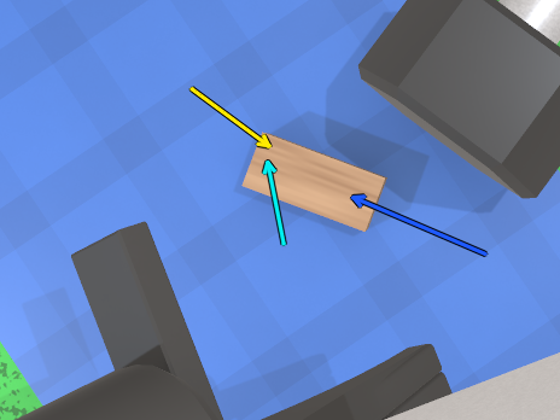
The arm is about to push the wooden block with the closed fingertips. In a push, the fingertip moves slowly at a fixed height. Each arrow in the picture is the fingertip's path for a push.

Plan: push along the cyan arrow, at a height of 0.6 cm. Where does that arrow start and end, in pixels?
From (283, 243) to (267, 162)

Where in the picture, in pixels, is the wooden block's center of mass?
(316, 181)

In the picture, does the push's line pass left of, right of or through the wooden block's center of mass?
Left of it

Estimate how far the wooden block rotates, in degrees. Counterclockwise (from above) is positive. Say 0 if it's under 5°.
-32
